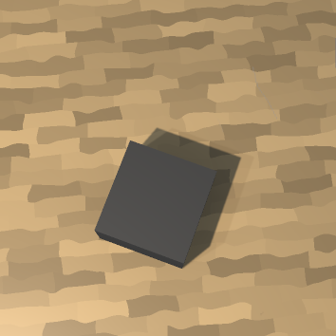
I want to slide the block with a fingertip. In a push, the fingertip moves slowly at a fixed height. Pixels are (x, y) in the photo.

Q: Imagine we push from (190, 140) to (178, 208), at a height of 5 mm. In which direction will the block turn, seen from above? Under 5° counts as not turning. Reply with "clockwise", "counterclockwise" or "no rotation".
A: clockwise
